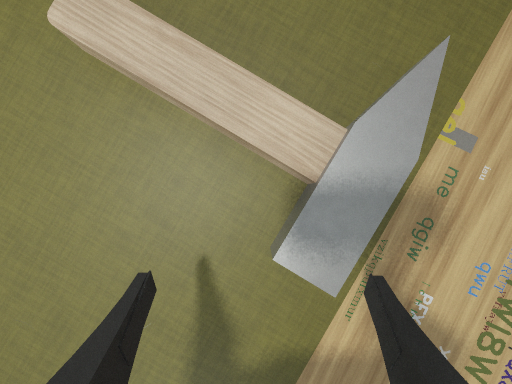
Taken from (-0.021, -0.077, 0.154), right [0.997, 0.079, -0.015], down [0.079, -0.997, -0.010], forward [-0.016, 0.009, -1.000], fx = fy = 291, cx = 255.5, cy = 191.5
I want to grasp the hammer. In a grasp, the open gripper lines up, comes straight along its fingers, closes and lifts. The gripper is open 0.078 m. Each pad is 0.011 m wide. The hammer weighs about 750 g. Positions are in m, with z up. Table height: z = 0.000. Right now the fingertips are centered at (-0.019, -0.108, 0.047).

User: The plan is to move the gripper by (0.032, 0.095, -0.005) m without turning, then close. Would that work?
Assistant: No

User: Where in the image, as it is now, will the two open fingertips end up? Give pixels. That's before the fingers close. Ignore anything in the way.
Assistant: (260, 37) and (464, 37)

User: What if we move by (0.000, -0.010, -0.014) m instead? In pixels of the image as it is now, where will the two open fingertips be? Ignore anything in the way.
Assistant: (164, 294) and (352, 297)

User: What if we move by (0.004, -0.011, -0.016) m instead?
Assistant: (174, 294) and (358, 297)
